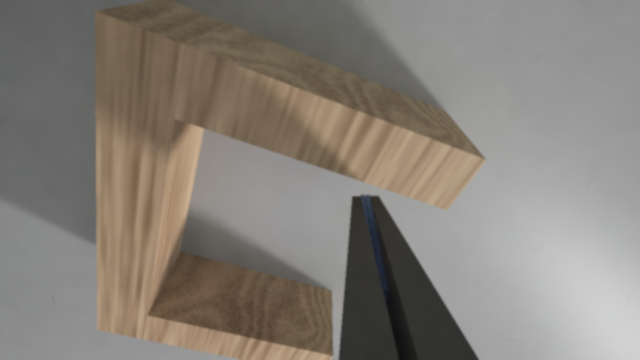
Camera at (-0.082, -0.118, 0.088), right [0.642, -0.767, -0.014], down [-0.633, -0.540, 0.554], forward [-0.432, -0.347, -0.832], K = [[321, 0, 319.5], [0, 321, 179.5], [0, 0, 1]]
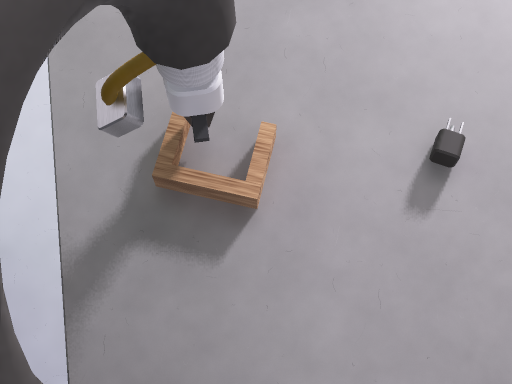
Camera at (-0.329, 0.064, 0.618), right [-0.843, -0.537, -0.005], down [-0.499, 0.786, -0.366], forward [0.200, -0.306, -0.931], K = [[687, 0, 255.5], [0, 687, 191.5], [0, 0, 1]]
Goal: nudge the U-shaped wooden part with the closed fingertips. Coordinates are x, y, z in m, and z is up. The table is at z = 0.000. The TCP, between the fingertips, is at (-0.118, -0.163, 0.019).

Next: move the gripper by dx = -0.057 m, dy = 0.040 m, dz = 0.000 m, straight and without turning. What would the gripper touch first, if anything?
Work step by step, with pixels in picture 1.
Path of the gripper's tip: (363, 215) to (141, 257)
Height above the table: 0.019 m to 0.019 m
After 0.053 m, a finger hits the U-shaped wooden part at (154, 248).
Answer: The U-shaped wooden part
